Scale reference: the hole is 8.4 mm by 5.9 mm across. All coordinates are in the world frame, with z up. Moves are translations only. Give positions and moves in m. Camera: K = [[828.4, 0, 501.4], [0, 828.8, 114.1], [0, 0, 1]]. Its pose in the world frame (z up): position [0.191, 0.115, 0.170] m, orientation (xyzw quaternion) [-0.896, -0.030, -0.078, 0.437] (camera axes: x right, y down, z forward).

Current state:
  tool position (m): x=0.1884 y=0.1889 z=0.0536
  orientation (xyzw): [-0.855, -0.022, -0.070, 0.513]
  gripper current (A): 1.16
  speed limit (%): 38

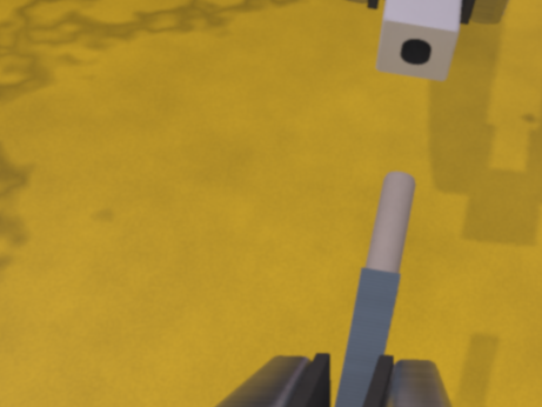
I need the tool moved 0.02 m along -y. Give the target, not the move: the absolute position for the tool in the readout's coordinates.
x=0.1884 y=0.1689 z=0.0536
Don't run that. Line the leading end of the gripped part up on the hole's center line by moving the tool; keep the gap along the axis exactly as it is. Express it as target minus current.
x=0.0000 y=0.0000 z=0.0000
